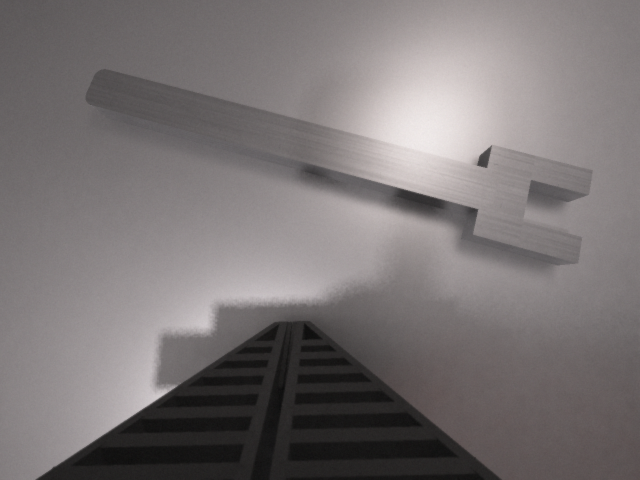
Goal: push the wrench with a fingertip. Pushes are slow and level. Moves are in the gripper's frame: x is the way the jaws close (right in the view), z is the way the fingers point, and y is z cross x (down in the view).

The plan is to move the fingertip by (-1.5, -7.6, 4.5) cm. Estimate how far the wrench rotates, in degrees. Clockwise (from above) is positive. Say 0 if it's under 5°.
20

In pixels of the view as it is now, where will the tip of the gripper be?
(248, 74)

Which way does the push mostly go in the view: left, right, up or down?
up
